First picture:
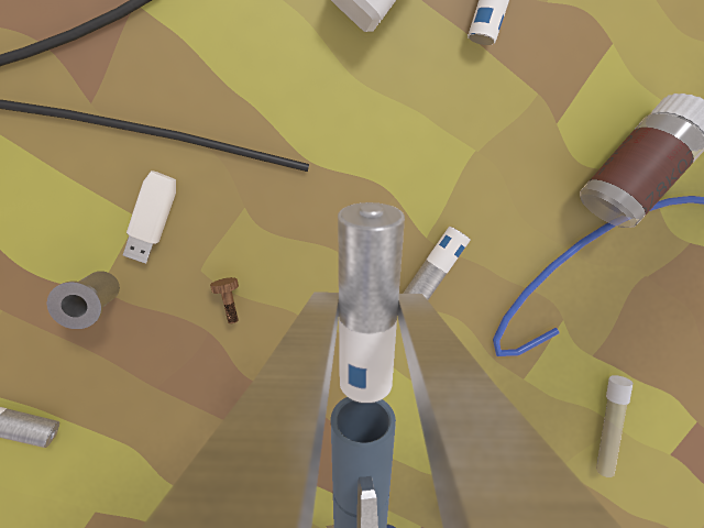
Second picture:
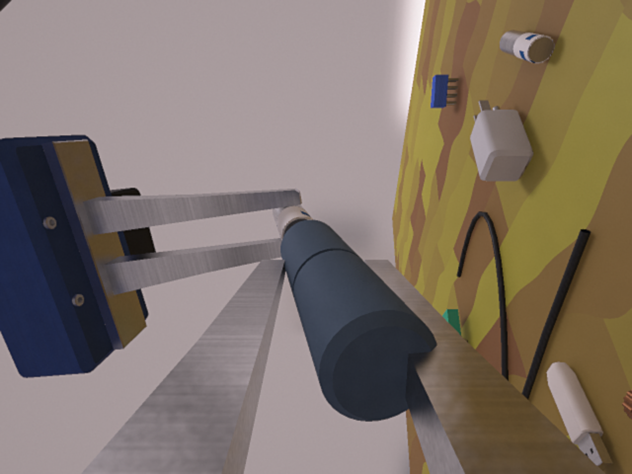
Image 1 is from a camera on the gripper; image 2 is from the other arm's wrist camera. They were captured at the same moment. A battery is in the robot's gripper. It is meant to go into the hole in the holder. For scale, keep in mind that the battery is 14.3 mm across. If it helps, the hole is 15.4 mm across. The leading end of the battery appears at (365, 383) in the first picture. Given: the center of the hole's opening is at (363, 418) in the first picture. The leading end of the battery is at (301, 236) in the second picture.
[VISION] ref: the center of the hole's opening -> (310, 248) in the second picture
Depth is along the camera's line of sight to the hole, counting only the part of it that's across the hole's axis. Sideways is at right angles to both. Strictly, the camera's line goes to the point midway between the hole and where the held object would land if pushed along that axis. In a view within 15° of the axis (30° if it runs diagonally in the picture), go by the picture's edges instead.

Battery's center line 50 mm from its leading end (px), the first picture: (371, 214)
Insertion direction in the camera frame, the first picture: [-0.01, 0.86, 0.50]
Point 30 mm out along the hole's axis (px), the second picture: (297, 228)
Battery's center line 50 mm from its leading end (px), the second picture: (287, 211)
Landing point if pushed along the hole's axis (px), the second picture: (308, 247)
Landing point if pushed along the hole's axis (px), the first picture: (364, 420)

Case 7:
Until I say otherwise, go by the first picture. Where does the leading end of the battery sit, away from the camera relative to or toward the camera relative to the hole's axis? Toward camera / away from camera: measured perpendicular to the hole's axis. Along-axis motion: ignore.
Toward

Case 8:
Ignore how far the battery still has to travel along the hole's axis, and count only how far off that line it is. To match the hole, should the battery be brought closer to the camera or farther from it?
Farther
